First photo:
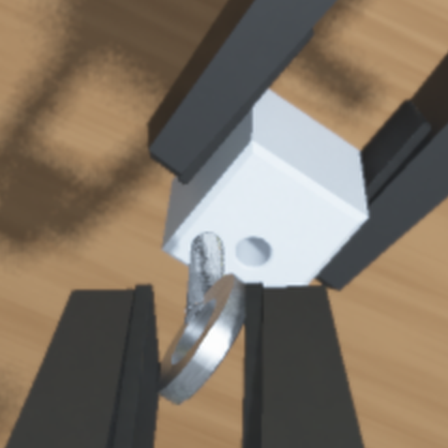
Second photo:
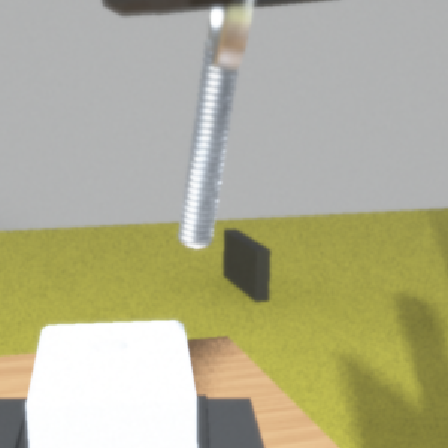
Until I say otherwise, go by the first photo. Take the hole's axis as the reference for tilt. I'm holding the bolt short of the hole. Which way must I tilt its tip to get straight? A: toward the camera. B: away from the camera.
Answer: A
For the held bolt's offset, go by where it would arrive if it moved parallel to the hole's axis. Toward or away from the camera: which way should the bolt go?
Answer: Away from the camera
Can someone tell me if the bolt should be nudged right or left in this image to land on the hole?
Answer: It should be nudged right.
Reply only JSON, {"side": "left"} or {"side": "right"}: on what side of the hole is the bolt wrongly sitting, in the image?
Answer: {"side": "left"}
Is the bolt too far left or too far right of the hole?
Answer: left
